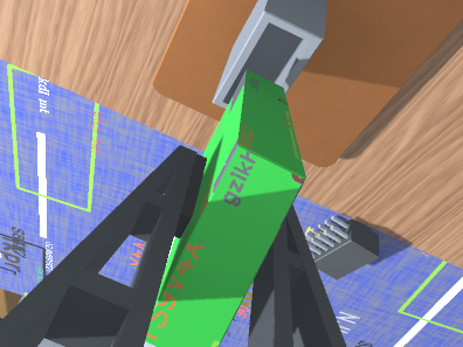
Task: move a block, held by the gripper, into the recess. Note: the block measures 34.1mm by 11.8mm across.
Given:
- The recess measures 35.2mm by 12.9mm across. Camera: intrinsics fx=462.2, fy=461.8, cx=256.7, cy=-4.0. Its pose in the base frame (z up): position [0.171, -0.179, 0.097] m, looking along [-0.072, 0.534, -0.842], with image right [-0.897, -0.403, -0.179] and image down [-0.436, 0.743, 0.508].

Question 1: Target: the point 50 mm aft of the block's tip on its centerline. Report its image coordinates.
x=226, y=222

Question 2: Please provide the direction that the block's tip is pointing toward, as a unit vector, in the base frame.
[-0.06, 0.51, -0.86]

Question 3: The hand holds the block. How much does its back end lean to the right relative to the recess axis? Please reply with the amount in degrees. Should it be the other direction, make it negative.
3.2

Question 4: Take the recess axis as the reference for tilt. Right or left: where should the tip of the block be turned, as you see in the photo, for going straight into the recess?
right

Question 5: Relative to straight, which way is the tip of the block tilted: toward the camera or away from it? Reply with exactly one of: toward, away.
away

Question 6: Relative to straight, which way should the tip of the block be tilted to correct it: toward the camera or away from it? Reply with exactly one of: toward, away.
toward

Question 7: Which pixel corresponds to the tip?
x=238, y=131

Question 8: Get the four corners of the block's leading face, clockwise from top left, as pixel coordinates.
x=246, y=68, x=283, y=87, x=229, y=193, x=192, y=174

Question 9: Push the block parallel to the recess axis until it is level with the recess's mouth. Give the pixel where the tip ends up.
x=247, y=97

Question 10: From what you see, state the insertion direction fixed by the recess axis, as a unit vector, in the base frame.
[0.00, 0.00, -1.00]

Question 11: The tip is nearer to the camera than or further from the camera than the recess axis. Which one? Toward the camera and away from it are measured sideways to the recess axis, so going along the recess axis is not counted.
further

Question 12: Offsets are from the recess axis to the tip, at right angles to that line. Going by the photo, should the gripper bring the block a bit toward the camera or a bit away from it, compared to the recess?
A bit toward the camera, 11.1 mm.

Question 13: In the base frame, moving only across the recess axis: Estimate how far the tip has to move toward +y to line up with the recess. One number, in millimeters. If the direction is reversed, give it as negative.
-11.5

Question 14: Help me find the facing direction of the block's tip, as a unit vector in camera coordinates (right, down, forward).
[0.00, -0.03, 1.00]

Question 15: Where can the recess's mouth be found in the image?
x=263, y=74

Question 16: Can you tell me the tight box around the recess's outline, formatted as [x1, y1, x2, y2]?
[222, 22, 310, 118]

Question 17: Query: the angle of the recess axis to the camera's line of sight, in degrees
41.5 degrees

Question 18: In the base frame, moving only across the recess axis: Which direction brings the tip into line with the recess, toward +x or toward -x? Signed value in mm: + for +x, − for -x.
-0.3
